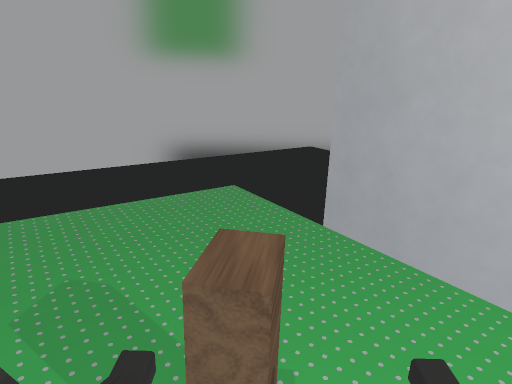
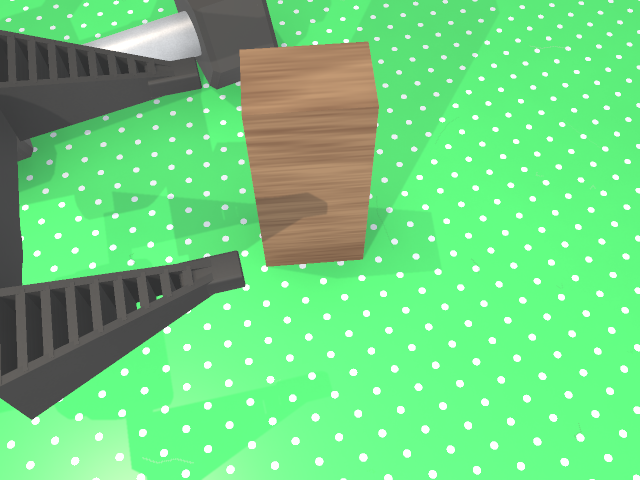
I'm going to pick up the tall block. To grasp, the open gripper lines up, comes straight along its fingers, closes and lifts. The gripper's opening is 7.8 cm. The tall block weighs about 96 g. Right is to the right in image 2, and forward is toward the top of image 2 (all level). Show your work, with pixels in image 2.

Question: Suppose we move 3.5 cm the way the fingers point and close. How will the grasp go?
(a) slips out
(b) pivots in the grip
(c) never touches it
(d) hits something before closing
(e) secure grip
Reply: Open fingertips: (289, 65) and (341, 232)
Their height above the table: 9.3 cm
Way in: clear.
The fingers overlap it by 2.4 cm from their tips.
Width at the pads: 3.1 cm
Once gripped, the pads press on it about 10° from head-on.
Weight: about 96 g
Center of mass: (310, 169)
The pads can hold that.
Answer: e
